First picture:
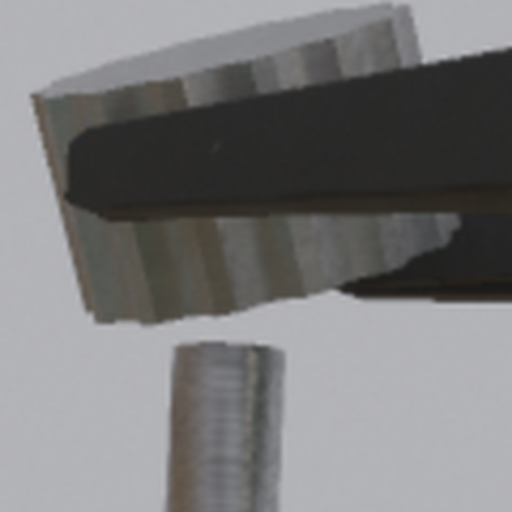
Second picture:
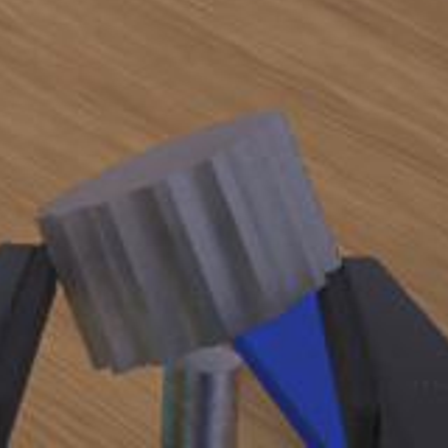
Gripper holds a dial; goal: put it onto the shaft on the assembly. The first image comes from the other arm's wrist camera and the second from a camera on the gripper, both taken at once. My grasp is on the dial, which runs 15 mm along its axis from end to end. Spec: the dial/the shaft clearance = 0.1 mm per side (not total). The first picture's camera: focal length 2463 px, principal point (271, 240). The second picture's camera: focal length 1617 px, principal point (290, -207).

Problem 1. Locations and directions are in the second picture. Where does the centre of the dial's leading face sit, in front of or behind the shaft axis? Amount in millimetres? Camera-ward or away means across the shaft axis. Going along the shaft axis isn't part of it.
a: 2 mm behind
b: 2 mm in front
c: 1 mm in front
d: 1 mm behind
b

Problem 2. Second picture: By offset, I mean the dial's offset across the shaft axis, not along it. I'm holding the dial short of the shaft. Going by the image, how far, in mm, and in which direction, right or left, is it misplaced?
1 mm, right

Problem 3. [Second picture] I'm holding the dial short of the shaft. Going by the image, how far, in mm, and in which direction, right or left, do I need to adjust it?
1 mm, left

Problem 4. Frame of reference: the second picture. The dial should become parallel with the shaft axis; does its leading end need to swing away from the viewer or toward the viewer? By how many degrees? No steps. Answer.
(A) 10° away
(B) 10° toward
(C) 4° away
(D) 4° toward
C

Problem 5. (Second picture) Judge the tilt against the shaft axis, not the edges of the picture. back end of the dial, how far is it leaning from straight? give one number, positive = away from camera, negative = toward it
+4°
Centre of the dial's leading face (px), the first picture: (272, 268)
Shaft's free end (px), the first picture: (229, 350)
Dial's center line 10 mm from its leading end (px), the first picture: (237, 124)
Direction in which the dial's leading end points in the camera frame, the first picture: [0.23, 0.96, 0.17]
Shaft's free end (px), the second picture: (203, 358)
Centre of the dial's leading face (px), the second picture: (218, 308)
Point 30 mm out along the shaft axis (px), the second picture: (219, 49)
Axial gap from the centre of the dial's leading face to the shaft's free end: 6 mm
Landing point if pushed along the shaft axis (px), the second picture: (215, 367)
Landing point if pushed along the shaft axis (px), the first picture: (268, 351)

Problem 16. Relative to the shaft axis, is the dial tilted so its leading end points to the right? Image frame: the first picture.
Yes

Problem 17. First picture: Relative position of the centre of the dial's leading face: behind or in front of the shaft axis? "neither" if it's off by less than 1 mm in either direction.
neither
